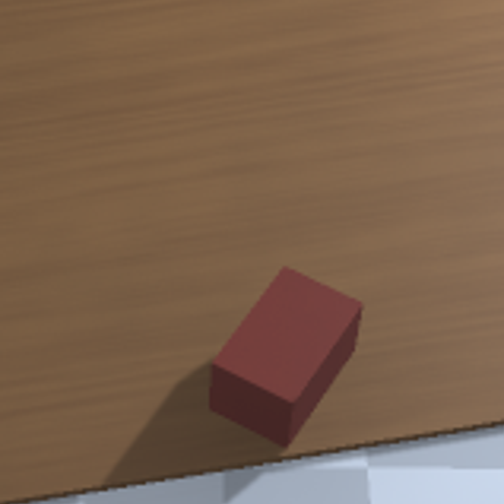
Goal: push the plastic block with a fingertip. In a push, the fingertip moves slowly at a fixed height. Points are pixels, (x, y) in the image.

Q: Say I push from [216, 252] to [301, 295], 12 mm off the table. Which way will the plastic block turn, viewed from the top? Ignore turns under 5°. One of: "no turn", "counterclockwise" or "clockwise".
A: clockwise
